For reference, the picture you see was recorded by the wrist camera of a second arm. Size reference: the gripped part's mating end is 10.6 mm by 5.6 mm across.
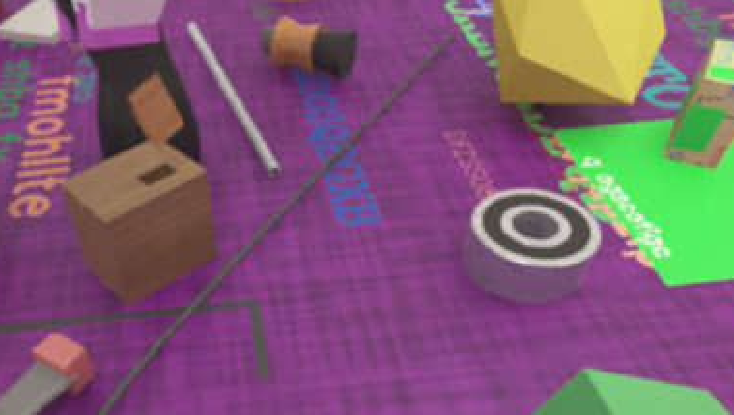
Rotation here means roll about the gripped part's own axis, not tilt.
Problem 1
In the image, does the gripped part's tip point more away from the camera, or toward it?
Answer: away
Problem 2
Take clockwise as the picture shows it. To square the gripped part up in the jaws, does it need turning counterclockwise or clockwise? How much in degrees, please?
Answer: 4° counterclockwise
